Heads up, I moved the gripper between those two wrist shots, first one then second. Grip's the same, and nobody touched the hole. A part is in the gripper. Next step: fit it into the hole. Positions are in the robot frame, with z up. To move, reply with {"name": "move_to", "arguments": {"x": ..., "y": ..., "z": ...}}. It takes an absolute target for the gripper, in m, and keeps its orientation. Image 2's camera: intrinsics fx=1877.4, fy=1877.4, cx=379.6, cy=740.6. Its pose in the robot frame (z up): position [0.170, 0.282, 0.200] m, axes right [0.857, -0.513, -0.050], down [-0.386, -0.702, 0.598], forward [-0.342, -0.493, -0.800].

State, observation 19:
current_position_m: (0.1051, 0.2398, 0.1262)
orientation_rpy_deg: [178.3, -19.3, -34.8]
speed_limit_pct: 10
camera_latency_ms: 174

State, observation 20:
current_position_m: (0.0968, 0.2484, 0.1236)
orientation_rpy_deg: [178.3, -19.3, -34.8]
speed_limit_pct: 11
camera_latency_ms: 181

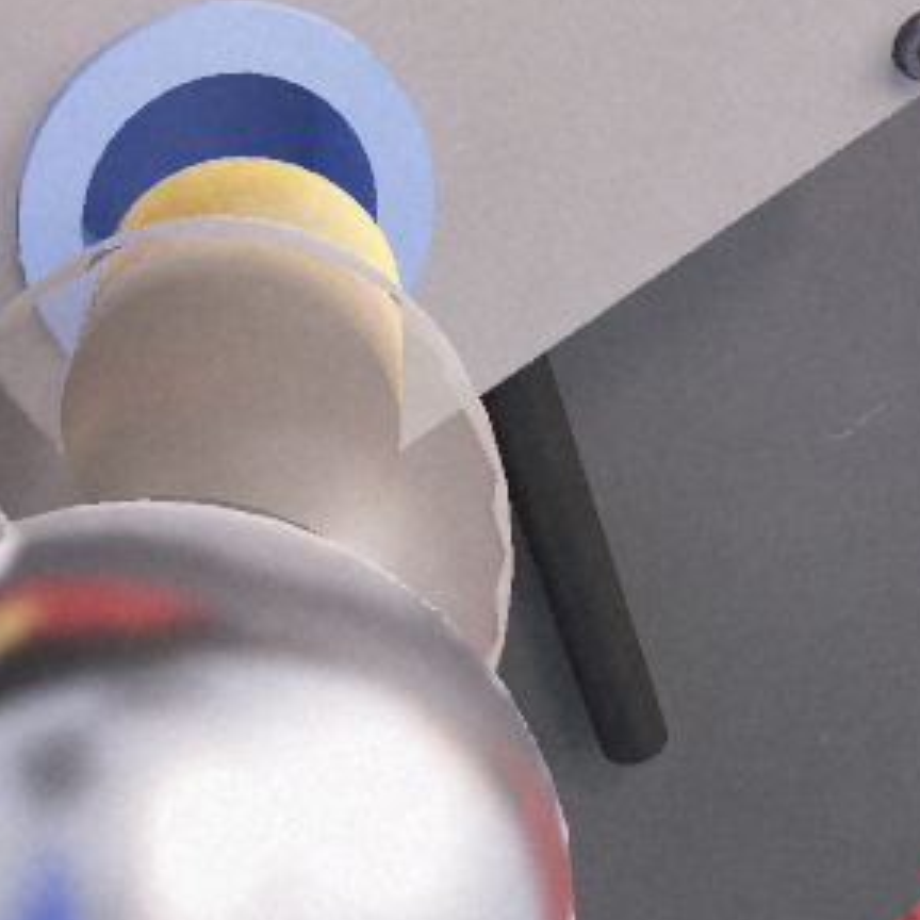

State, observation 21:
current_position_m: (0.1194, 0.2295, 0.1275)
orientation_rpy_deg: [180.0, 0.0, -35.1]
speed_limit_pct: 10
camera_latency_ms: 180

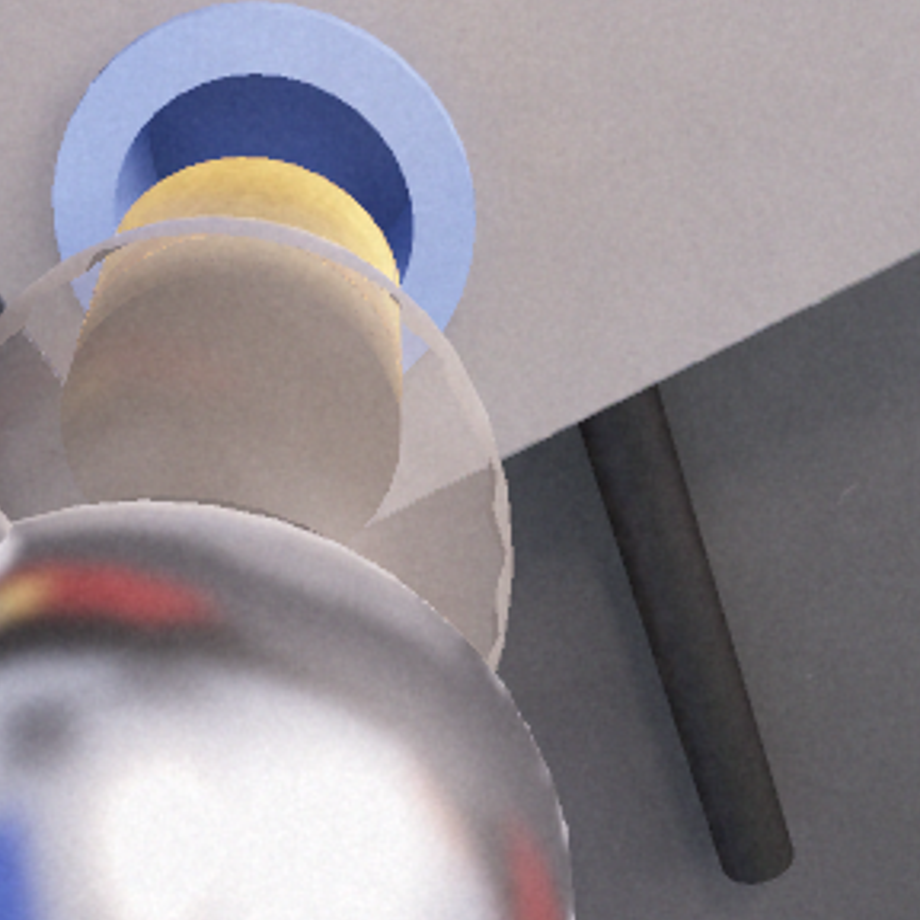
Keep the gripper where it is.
{"name": "move_to", "arguments": {"x": 0.1194, "y": 0.2295, "z": 0.1275}}
